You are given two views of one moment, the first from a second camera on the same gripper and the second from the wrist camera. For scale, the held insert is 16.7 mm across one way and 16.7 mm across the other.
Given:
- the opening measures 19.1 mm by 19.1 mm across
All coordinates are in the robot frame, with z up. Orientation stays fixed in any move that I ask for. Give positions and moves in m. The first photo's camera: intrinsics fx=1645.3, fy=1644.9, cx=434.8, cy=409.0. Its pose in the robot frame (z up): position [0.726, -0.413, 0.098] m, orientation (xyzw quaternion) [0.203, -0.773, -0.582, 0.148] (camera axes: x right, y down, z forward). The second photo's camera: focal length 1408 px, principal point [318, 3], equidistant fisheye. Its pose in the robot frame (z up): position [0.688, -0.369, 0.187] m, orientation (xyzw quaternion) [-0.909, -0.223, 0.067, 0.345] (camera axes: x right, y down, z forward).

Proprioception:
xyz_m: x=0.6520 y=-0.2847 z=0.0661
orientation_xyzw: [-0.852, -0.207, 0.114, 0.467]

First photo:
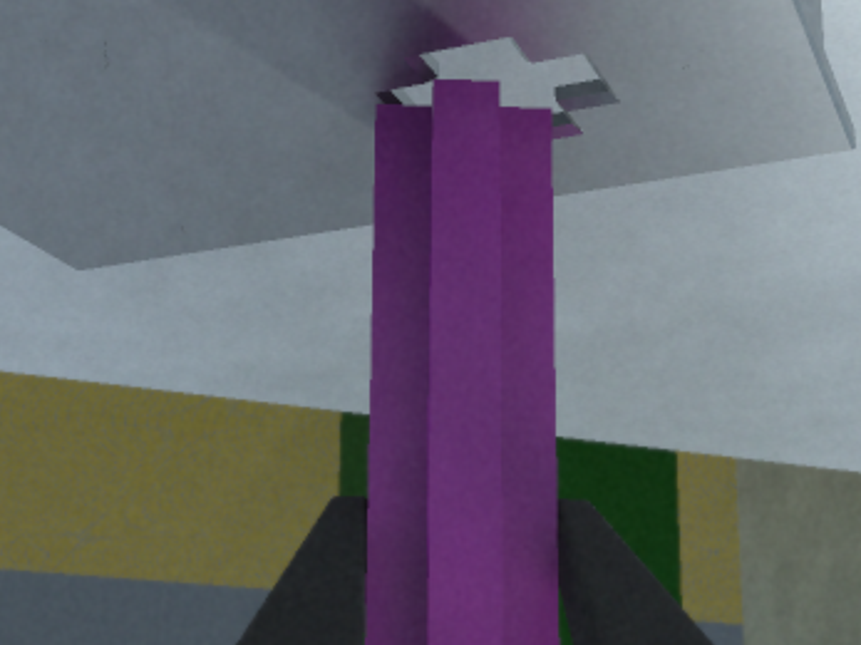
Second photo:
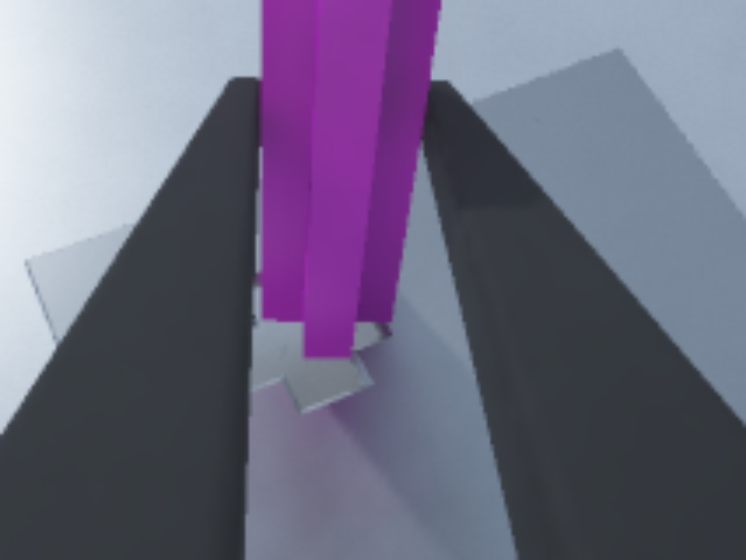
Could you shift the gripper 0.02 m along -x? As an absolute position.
x=0.6320 y=-0.2847 z=0.0661

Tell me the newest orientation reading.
[-0.852, -0.207, 0.114, 0.467]

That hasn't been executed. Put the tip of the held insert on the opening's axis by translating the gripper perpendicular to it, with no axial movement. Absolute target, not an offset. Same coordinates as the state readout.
x=0.6513 y=-0.2903 z=0.0661
